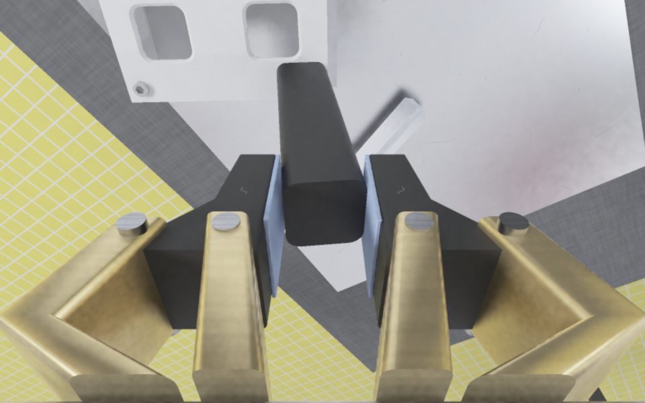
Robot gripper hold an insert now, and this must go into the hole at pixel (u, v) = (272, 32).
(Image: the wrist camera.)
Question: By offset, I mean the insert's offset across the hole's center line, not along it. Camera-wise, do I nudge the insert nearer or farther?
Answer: nearer
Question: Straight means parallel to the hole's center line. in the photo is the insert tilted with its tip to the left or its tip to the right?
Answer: left
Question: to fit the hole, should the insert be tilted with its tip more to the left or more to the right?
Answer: right
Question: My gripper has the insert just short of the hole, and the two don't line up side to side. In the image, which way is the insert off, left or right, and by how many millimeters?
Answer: Right, 15 mm
